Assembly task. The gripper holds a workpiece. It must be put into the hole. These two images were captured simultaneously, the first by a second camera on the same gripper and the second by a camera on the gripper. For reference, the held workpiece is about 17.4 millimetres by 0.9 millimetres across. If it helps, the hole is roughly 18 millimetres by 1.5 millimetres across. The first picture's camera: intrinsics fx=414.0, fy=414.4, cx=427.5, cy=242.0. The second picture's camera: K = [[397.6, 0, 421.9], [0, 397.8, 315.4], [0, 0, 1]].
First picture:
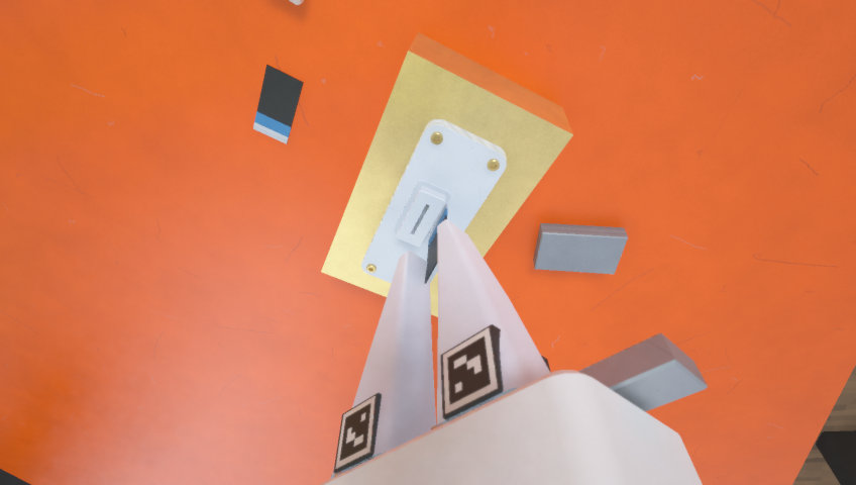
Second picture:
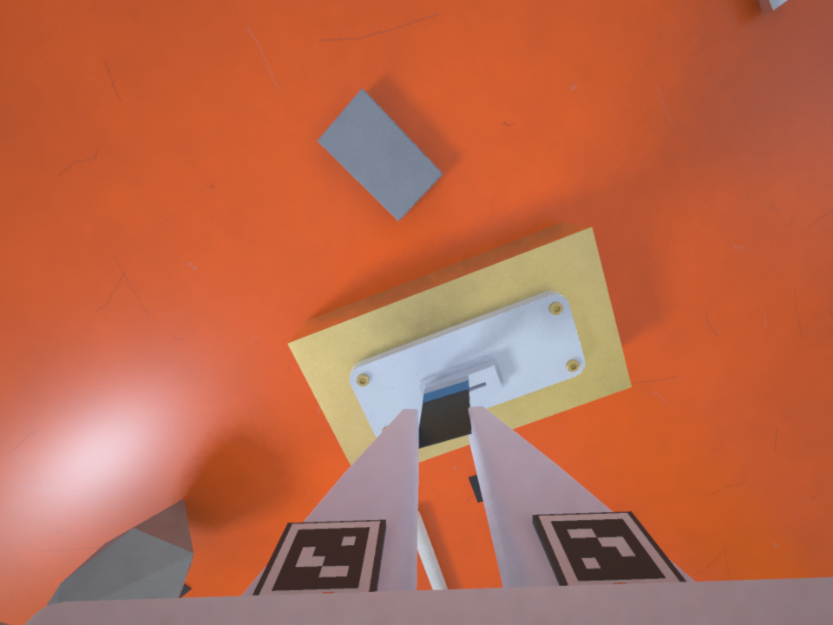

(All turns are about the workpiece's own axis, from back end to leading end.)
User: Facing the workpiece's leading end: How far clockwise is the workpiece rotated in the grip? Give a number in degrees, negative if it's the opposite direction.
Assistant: 20
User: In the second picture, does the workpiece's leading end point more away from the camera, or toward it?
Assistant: Away
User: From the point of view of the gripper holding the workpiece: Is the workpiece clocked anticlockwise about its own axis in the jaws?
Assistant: Yes
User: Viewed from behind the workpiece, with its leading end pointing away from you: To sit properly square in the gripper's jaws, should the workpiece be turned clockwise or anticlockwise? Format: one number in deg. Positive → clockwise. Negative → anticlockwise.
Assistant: 20
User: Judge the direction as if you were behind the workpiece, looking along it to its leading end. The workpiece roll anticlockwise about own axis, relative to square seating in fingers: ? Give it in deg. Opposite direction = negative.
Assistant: 20
